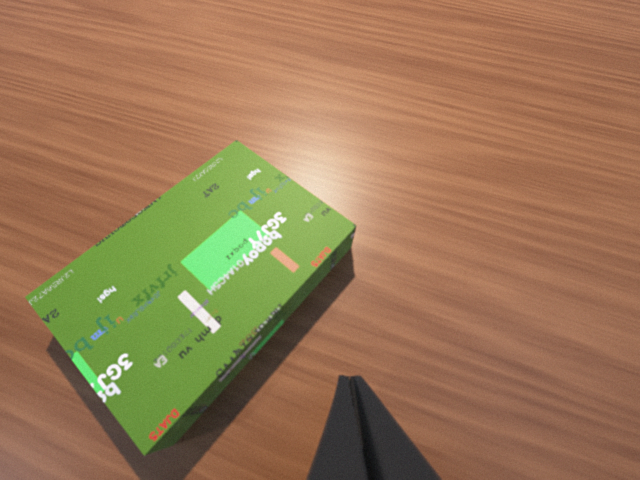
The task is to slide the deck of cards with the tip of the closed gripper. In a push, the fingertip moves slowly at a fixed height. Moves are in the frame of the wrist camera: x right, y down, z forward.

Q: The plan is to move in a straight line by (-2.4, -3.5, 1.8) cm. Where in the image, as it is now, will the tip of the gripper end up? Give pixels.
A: (277, 269)

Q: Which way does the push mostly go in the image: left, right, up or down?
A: up

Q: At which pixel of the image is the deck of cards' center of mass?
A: (209, 268)

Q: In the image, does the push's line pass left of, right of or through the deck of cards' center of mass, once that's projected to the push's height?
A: Right of it

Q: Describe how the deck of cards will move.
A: It slides, and turns counterclockwise by about 15° (seen from above).

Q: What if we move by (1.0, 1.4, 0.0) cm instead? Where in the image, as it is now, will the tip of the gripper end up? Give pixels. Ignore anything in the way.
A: (380, 437)

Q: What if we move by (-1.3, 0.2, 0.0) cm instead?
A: (306, 398)
